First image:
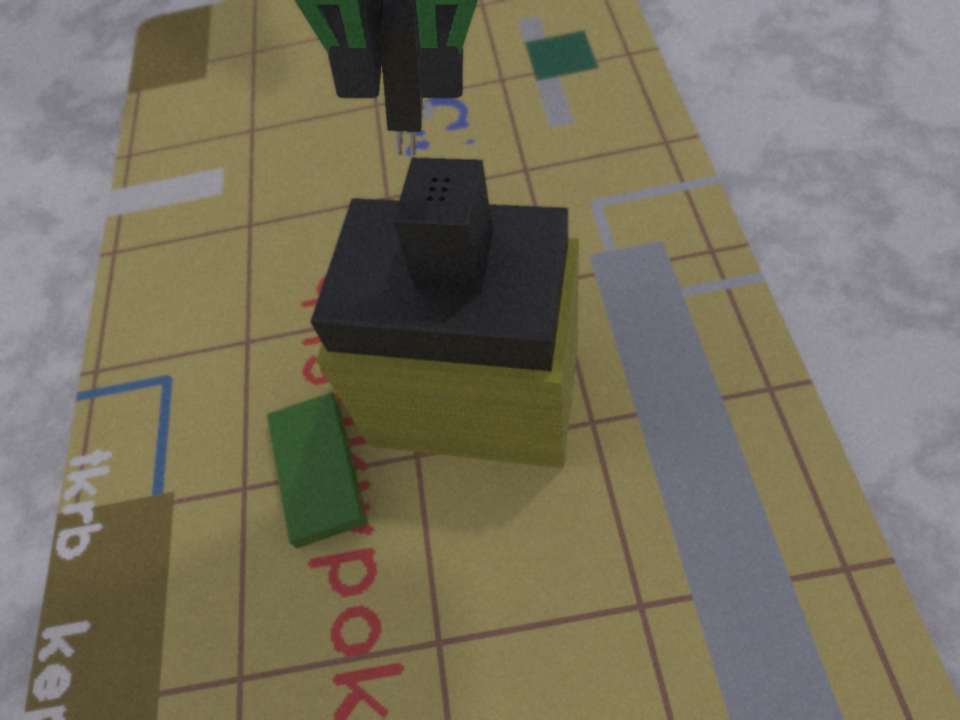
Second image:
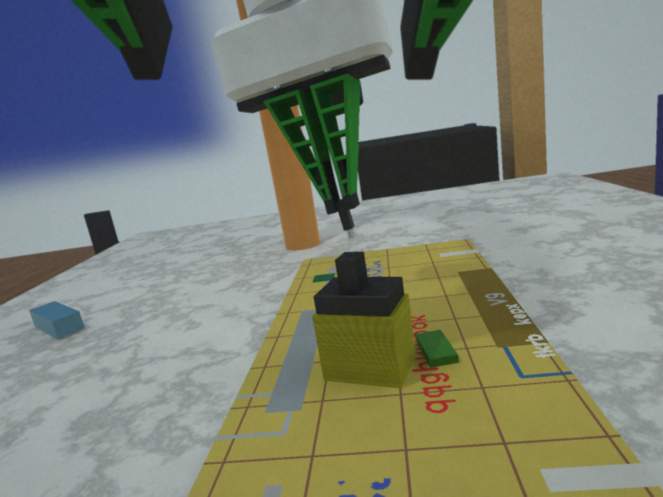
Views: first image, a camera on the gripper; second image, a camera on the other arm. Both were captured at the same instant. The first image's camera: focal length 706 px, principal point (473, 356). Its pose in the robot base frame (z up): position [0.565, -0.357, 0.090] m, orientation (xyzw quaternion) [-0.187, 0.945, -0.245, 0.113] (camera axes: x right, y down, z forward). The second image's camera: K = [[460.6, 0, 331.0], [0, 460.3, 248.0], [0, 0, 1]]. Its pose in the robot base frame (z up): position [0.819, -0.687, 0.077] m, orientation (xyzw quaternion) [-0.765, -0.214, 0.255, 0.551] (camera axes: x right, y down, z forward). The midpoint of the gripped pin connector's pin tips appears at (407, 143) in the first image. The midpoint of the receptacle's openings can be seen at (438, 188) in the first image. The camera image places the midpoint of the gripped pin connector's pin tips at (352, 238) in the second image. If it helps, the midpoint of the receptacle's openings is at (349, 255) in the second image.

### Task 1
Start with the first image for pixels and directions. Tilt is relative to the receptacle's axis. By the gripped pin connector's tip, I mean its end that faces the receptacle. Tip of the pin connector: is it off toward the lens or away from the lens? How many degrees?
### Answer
Away from the lens, 4°
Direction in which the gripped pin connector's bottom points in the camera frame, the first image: [-0.04, 0.47, 0.88]
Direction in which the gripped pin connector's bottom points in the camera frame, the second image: [0.30, 0.94, 0.18]
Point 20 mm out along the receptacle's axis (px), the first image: (420, 109)
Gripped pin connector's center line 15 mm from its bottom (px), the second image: (346, 217)
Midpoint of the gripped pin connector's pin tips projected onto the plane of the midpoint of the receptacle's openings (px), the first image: (419, 189)
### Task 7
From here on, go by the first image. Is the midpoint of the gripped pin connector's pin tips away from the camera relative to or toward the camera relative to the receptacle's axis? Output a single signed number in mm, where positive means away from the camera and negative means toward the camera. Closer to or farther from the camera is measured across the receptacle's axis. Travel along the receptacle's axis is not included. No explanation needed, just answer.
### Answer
+1
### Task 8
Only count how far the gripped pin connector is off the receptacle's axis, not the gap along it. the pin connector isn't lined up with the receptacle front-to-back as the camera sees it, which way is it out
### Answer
back, away from the camera
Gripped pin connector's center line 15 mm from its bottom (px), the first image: (403, 79)
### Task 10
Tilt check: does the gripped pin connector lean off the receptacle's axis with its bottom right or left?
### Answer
Left
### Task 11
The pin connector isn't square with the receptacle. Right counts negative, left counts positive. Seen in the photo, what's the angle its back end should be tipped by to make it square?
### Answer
9°
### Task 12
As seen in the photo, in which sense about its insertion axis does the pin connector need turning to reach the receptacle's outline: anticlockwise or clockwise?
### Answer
clockwise
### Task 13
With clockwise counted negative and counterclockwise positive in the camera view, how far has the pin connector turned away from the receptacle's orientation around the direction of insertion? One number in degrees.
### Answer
+9°
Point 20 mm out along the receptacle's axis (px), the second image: (345, 228)
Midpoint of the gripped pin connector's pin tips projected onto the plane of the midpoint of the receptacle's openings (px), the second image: (354, 255)
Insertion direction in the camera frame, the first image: [0.12, 0.51, 0.85]
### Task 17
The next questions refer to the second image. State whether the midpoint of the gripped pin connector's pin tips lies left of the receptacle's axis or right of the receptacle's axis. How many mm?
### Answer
4 mm right
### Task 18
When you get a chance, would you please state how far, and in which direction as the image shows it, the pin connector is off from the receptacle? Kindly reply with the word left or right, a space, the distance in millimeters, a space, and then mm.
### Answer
right 4 mm
